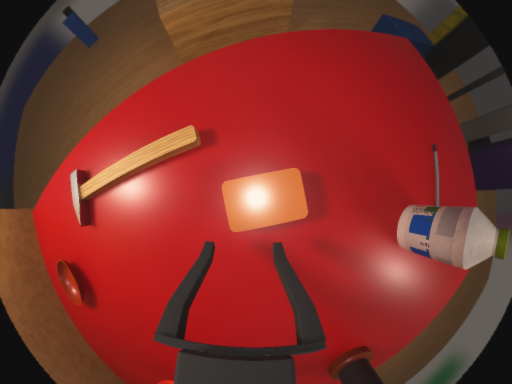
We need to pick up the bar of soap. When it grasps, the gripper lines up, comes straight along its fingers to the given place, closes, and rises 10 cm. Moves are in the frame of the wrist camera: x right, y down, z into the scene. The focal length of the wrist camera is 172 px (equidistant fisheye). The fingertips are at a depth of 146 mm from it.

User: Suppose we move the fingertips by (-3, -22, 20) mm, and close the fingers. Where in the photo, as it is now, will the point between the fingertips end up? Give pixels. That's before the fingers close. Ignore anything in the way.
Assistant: (241, 217)

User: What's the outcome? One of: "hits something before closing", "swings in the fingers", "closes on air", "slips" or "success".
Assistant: hits something before closing

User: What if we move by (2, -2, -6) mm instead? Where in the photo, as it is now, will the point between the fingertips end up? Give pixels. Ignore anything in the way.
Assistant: (244, 245)

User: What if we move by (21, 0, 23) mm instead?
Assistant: (265, 238)
